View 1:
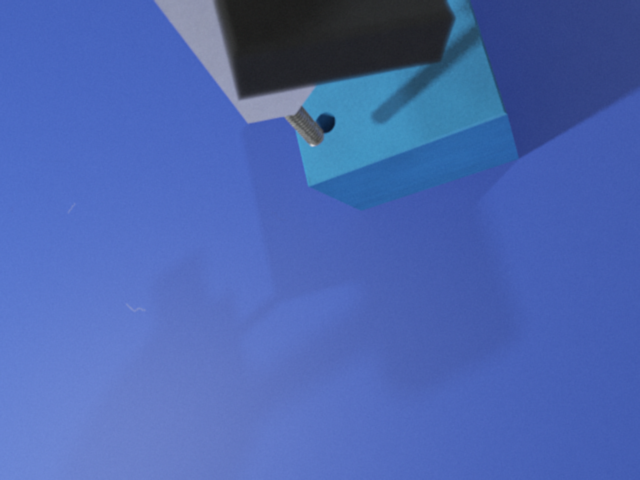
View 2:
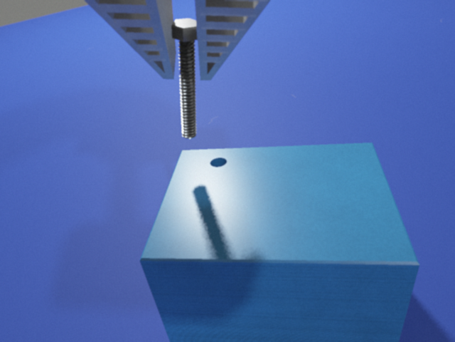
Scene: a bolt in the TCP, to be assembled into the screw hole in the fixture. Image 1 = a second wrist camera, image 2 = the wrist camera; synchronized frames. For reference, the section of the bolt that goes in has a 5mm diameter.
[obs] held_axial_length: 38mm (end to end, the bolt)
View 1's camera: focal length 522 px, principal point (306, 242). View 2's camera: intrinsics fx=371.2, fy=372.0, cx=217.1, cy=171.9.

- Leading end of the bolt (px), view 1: (316, 138)
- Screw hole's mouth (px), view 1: (325, 122)
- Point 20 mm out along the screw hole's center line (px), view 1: (293, 98)
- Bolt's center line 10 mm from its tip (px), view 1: (299, 119)
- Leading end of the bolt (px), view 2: (189, 135)
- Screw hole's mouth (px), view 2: (218, 162)
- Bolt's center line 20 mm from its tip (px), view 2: (187, 81)
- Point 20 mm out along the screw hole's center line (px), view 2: (210, 111)
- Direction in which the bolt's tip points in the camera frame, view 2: [-0.03, 0.76, 0.65]
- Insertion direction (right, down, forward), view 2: [0.13, 0.81, 0.57]
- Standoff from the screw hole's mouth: 11.9 mm
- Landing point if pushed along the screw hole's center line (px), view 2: (195, 163)
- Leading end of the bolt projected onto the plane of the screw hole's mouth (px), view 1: (333, 150)
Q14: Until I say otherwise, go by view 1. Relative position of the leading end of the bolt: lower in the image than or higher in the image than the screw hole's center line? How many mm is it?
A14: 8.1 mm lower
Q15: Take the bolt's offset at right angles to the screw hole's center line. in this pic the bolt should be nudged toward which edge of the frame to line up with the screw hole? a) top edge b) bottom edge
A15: a
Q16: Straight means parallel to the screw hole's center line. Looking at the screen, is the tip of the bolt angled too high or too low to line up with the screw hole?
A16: Too low
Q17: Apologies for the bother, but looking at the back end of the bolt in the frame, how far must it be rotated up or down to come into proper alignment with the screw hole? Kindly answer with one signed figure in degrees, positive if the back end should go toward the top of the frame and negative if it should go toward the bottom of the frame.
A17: -10°
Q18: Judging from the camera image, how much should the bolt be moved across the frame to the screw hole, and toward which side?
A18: 2.5 mm toward the left
